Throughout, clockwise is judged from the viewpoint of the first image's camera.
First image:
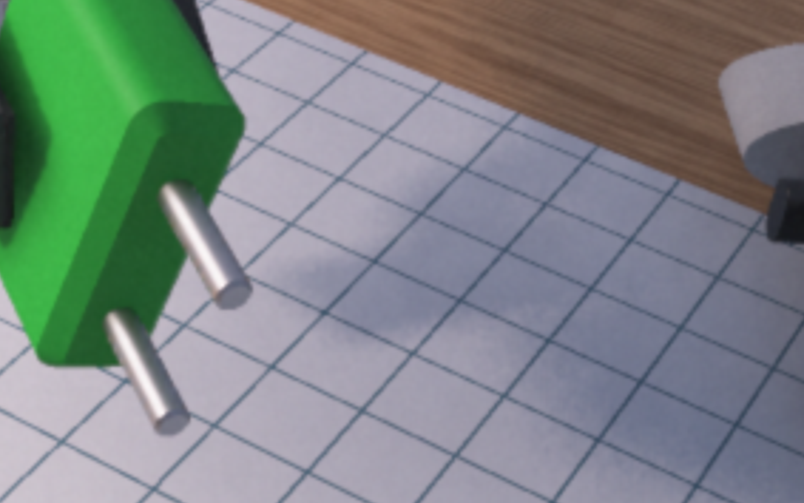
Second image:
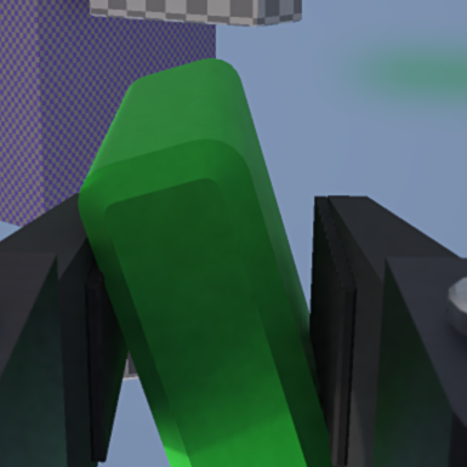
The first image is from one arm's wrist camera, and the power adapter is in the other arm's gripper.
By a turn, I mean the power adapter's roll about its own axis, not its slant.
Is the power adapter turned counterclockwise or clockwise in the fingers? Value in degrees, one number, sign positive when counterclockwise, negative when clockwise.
-17
